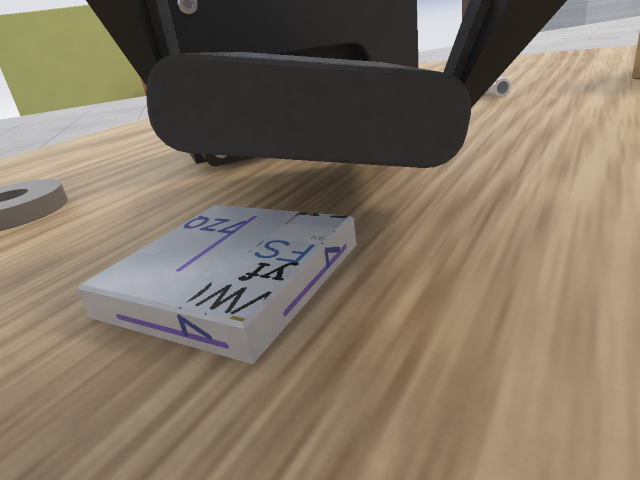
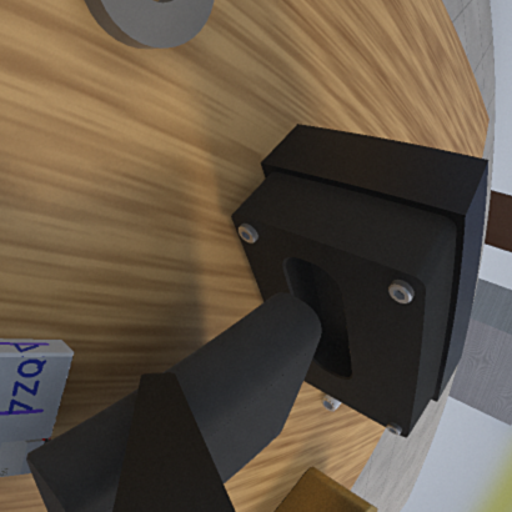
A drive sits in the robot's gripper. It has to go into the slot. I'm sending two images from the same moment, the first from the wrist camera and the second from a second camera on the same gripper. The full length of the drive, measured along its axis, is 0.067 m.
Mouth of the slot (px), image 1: [299, 79]
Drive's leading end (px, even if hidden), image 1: [311, 85]
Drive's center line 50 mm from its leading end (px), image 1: [310, 103]
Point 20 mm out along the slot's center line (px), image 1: [321, 82]
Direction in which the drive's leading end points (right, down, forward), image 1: [-0.01, -0.40, 0.92]
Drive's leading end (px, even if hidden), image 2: [278, 372]
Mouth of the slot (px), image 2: [321, 326]
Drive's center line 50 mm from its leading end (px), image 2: [129, 487]
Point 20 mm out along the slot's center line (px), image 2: [279, 380]
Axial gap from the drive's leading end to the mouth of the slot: 19 mm
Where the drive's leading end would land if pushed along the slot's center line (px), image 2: [319, 320]
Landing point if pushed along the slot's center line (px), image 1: [290, 81]
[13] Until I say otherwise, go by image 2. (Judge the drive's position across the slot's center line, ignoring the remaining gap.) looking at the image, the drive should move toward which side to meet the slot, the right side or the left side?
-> the right side
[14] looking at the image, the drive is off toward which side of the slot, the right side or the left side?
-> the left side
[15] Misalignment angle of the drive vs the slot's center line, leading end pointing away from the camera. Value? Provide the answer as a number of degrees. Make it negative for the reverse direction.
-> +21
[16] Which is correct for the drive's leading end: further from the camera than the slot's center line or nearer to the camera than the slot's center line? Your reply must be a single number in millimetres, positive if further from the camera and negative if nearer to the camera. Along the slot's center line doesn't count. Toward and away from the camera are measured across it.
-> -3
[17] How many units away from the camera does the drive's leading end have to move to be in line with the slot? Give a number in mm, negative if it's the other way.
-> +3
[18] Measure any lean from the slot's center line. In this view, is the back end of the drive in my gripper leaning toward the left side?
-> Yes
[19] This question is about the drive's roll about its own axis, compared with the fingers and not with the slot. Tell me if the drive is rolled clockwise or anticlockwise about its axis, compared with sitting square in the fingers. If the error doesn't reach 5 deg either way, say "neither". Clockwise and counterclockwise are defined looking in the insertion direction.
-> neither
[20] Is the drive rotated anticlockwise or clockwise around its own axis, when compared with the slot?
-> Clockwise
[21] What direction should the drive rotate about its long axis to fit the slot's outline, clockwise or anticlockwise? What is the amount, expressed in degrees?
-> Anticlockwise, 12 deg
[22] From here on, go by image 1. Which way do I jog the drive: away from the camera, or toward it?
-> away
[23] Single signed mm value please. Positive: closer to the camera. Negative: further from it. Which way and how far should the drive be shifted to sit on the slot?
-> -3
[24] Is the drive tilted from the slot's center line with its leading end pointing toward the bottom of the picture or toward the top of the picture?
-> Up
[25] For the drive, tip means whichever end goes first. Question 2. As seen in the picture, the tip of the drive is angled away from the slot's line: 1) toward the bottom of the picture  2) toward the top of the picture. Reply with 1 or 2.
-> 2
